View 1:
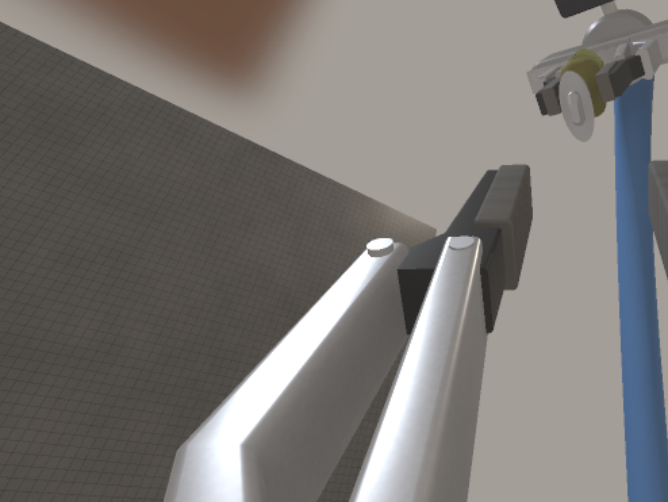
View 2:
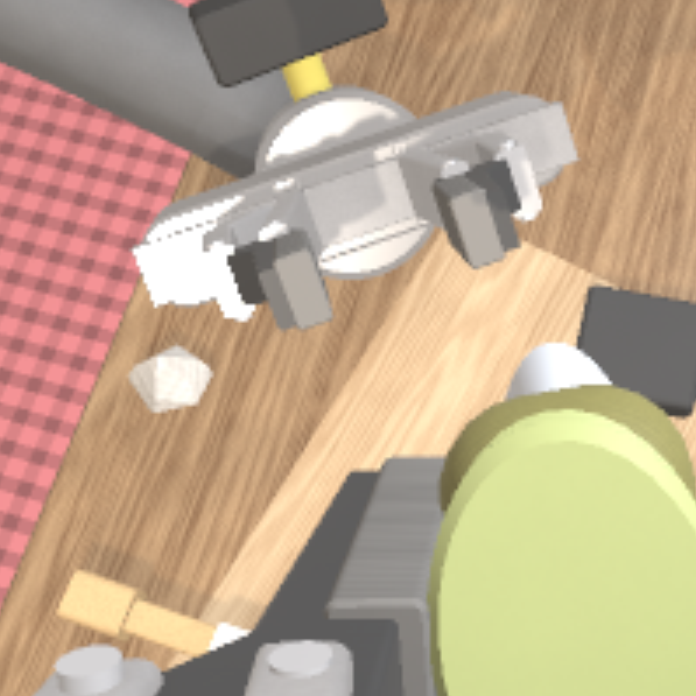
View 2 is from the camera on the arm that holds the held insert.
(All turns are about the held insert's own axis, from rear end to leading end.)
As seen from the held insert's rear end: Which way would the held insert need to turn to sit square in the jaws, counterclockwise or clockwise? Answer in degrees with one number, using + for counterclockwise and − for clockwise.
-8
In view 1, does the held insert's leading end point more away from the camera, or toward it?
Toward
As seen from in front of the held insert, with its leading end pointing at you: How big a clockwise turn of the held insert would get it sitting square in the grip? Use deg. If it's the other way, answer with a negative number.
-8
